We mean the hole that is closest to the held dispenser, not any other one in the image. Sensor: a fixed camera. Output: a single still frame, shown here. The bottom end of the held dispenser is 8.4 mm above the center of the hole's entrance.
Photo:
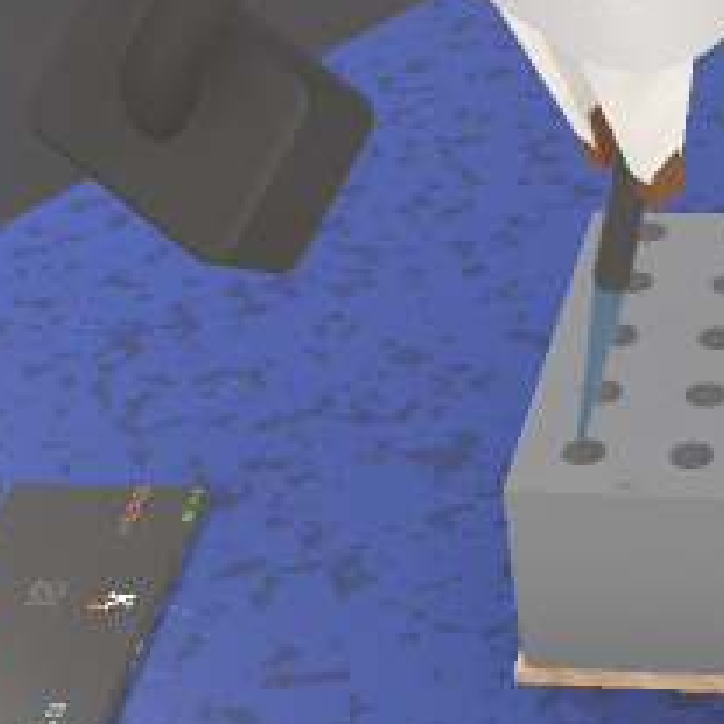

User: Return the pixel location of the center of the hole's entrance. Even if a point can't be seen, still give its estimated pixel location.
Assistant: [583, 451]
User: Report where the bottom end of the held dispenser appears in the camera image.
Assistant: [580, 439]
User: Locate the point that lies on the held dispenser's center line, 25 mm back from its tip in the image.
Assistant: [594, 367]
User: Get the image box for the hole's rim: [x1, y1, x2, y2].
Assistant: [561, 439, 606, 464]
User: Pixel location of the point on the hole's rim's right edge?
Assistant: [606, 449]
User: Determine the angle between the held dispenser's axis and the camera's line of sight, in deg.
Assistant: 45.6
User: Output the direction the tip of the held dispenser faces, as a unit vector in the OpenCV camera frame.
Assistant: [-0.17, 0.69, 0.71]
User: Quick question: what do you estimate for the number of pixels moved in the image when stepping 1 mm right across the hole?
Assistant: 4.0
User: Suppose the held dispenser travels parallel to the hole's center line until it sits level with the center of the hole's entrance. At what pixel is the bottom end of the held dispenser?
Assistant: [583, 467]
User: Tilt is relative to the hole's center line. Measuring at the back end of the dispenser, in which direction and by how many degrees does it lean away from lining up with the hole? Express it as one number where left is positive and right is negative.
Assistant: -11.5°
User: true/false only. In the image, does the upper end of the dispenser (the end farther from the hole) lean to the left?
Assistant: false
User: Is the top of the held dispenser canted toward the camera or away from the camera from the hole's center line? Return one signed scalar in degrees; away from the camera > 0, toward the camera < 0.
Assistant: -11.5
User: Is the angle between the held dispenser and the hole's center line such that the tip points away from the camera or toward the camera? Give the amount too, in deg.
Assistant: 11.5° away
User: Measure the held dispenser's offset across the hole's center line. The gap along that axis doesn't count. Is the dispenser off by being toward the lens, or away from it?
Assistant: Toward the lens, 6.7 mm.
